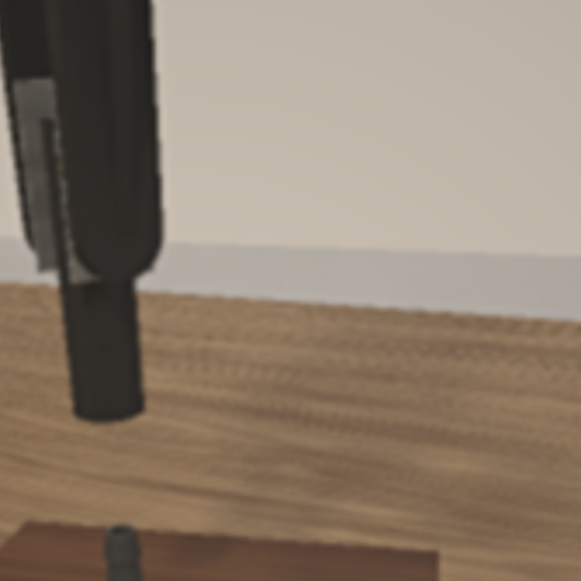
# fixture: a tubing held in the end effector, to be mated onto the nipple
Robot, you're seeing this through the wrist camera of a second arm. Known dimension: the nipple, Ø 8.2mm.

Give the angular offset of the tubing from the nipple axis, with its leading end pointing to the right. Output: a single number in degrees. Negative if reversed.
0.0
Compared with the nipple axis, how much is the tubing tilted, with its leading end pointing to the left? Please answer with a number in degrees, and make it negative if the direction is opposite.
0.0
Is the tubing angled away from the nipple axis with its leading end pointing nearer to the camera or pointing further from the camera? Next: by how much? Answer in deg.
0.0°
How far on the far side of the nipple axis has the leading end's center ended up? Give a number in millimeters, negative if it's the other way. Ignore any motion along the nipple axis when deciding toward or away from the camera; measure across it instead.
0.0
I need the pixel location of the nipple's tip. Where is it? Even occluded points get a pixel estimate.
(120, 530)
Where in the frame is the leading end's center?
(109, 412)
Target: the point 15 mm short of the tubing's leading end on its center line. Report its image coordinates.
(102, 334)
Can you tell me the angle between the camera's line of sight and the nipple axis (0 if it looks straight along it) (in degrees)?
64.6
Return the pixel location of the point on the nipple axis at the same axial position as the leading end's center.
(109, 412)
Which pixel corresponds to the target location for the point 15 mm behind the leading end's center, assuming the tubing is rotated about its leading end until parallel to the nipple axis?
(102, 334)
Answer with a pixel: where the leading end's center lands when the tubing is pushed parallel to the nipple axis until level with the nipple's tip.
(120, 530)
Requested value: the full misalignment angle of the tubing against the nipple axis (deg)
0.0
